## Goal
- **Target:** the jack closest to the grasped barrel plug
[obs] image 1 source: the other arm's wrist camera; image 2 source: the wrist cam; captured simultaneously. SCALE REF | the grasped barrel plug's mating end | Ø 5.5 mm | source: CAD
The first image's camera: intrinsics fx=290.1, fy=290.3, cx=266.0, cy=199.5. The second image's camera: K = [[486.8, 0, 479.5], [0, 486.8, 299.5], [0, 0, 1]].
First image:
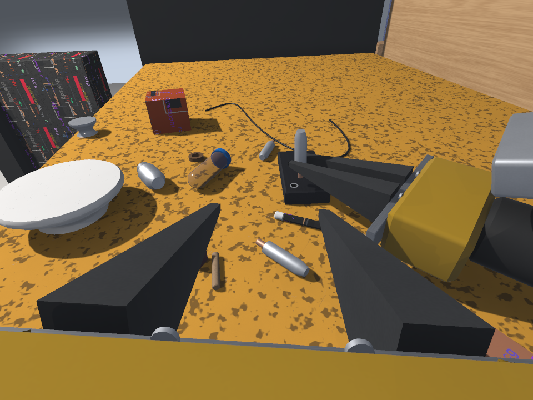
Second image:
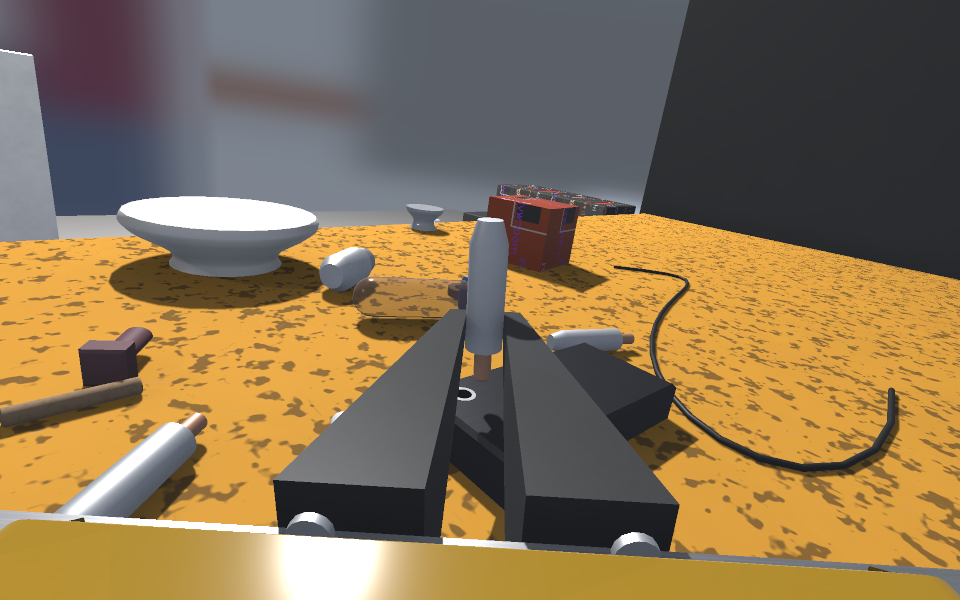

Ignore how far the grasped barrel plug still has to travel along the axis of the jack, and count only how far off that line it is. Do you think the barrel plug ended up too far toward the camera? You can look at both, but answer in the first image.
No
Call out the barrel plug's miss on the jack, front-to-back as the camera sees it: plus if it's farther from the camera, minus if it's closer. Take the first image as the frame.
+2.1 mm
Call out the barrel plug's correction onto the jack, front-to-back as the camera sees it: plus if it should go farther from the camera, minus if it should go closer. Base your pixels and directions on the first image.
-2.1 mm
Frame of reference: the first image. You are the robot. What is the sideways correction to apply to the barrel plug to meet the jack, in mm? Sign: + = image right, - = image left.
-6.2 mm
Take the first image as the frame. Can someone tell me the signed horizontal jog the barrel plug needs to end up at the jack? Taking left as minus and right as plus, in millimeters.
-6.2 mm
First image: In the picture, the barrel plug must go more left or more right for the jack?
More left
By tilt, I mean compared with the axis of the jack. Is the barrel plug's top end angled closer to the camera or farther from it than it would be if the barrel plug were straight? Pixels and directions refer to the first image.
It's angled closer to the camera.
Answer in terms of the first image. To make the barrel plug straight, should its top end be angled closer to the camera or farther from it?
It should be angled farther from the camera.
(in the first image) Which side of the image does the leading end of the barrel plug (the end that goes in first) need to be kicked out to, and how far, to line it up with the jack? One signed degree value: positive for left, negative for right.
2.3°
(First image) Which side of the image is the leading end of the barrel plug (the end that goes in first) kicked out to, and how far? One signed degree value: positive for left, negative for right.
-2.3°
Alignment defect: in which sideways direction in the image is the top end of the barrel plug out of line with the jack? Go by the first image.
Left
